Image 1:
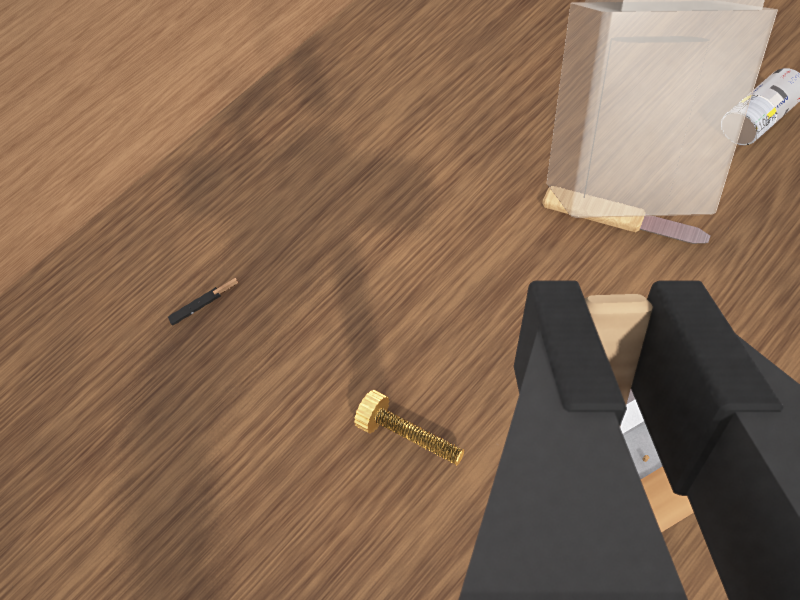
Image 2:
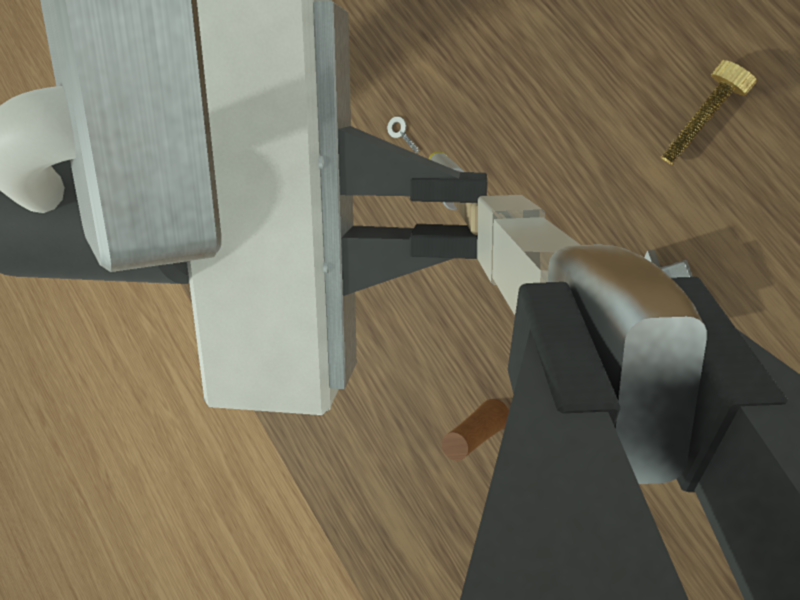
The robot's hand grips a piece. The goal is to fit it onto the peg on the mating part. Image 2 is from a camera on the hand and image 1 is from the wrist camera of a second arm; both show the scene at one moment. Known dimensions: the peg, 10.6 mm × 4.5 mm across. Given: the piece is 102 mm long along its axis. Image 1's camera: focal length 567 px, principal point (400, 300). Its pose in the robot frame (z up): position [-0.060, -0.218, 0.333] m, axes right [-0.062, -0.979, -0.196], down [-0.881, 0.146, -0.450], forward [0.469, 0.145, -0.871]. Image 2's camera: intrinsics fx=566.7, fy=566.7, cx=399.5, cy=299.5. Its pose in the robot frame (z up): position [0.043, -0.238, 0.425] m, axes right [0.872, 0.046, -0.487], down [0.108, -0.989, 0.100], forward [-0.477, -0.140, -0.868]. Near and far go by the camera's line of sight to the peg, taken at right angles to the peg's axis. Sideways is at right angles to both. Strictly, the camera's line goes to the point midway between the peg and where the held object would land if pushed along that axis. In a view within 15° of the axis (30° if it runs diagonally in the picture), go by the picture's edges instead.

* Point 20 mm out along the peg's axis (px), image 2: (489, 233)
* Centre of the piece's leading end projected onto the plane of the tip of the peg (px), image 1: (607, 283)
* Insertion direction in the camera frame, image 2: [-0.02, -0.33, 0.94]
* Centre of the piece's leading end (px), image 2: (499, 228)

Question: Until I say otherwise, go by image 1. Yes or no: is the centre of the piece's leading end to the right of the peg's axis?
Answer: No

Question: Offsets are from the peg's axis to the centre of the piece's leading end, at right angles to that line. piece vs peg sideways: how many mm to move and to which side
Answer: 1.7 mm, right

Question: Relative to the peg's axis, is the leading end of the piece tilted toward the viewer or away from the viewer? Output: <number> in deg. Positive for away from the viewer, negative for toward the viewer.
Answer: 0
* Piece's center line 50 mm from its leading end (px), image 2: (544, 278)
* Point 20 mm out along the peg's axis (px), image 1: (647, 163)
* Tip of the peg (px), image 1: (616, 298)
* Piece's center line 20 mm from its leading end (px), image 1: (659, 40)
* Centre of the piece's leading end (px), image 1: (625, 198)

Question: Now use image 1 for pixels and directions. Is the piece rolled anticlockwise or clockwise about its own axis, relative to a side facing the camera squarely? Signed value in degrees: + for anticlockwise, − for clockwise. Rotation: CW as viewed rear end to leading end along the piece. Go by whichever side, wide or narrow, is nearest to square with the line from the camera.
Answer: +25

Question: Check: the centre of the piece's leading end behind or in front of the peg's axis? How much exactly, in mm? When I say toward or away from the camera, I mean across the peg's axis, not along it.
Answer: Behind, 3.9 mm

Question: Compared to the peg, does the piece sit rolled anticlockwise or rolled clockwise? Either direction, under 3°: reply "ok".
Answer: ok
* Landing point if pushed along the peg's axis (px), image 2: (491, 219)
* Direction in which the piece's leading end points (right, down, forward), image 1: [0.01, 0.85, 0.52]
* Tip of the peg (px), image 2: (478, 219)

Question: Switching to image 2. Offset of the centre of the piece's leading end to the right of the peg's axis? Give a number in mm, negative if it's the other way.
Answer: +4.3

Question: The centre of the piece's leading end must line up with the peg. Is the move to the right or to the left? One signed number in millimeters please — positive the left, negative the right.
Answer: +4.3
